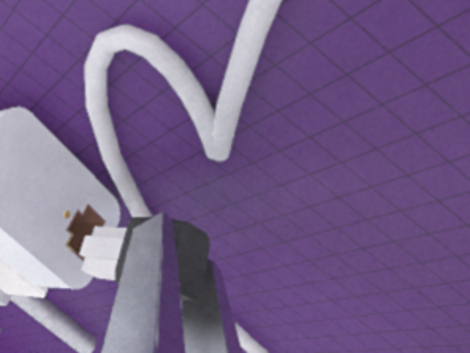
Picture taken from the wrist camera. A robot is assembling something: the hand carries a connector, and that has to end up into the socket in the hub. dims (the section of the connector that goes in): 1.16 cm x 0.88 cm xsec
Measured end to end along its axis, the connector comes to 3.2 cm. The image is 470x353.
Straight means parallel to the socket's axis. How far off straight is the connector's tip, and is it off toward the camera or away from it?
2.4°, toward the camera

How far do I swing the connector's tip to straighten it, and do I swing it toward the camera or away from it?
2.4°, away from the camera

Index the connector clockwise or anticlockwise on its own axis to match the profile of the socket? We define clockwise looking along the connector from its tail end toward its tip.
clockwise

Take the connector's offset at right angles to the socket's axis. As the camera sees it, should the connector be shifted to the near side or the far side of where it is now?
the far side

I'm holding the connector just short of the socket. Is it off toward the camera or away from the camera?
It's off toward the camera.

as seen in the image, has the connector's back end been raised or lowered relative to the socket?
it's been lowered.

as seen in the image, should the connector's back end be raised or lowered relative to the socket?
it should be raised.
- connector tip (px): (95, 252)
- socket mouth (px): (86, 232)
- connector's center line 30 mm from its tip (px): (183, 259)
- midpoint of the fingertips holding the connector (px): (177, 245)
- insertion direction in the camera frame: [-0.74, 0.22, 0.64]
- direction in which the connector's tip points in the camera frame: [-0.77, 0.16, 0.62]
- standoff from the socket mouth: 6 mm
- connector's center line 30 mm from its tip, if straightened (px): (180, 252)
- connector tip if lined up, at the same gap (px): (101, 232)
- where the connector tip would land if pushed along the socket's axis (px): (80, 251)
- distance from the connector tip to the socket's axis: 5 mm
